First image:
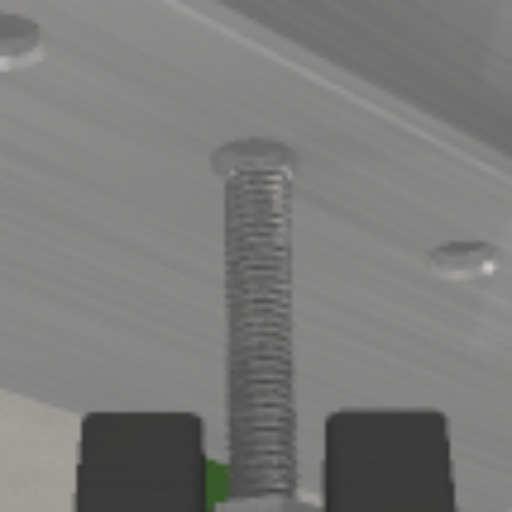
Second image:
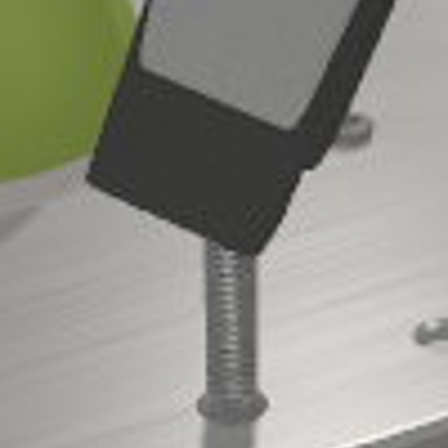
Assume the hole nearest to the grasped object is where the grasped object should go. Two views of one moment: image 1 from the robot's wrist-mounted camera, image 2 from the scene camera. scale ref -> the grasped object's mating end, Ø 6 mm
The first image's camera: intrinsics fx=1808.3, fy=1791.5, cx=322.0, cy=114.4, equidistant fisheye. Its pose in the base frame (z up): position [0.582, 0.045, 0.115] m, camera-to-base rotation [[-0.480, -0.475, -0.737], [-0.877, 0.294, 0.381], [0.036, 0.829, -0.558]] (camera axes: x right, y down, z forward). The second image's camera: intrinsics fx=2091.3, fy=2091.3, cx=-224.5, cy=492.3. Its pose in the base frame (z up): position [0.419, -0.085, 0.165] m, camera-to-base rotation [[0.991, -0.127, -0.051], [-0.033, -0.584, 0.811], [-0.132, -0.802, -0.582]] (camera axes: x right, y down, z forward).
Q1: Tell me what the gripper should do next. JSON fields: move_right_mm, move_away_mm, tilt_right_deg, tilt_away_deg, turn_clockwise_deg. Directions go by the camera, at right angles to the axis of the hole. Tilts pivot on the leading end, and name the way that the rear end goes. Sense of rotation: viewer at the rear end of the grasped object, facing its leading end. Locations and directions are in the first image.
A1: {"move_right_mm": -0.2, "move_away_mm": 0.1, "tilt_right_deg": 0, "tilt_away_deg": 0, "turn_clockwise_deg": 0}
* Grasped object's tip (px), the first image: (256, 179)
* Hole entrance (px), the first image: (254, 162)
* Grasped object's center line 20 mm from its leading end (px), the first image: (260, 376)
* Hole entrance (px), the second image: (232, 404)
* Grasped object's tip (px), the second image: (232, 391)
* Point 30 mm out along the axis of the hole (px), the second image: (230, 173)
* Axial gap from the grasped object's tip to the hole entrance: 1.9 mm
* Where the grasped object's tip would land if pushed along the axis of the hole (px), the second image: (232, 405)
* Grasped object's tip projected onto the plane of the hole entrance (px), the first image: (256, 161)
